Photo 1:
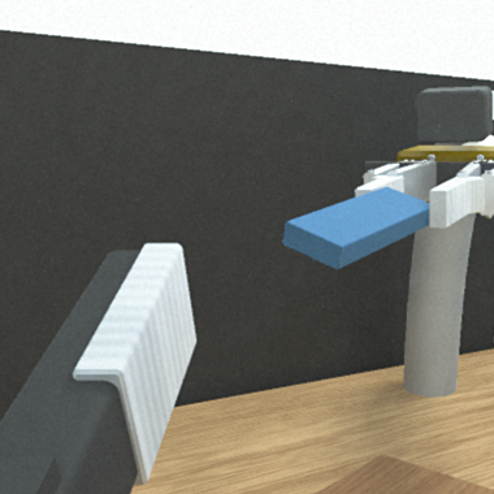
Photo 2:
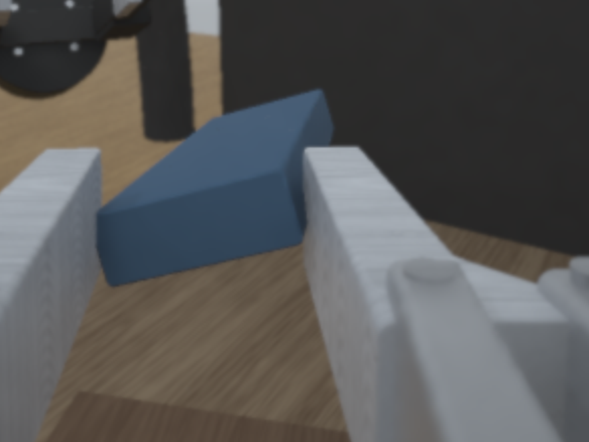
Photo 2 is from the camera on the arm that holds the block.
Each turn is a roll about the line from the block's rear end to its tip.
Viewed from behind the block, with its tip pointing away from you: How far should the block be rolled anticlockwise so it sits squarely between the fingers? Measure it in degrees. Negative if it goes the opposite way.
-16.5
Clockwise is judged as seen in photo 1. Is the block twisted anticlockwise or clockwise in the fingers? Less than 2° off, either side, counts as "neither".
Clockwise
